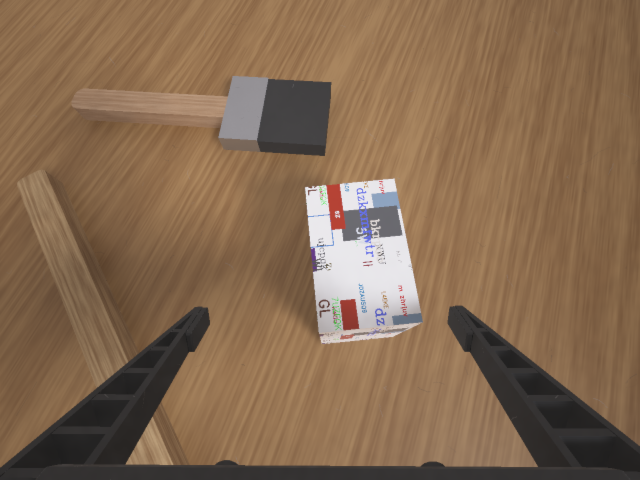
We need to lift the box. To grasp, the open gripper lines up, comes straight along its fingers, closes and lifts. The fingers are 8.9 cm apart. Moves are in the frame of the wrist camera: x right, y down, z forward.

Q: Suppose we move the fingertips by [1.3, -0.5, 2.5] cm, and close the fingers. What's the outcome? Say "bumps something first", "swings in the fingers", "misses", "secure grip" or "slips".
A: secure grip

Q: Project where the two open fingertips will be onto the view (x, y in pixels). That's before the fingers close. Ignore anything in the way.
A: [256, 293] and [456, 292]
